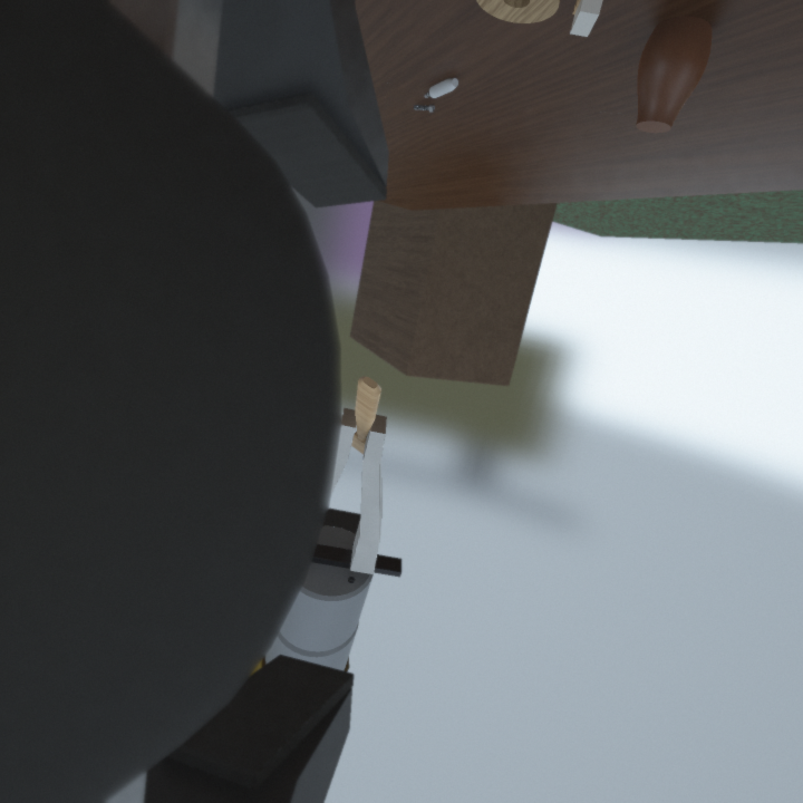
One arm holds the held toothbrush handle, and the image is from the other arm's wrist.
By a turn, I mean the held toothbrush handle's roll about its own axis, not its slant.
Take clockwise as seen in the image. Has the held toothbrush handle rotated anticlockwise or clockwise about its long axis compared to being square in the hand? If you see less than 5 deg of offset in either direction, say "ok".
clockwise
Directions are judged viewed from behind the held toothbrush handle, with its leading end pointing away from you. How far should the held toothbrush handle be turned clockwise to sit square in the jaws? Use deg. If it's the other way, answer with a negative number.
27
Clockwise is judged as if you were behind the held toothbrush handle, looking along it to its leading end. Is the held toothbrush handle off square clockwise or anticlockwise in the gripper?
anticlockwise
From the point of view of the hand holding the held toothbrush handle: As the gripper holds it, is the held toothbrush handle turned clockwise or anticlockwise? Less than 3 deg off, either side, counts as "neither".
anticlockwise
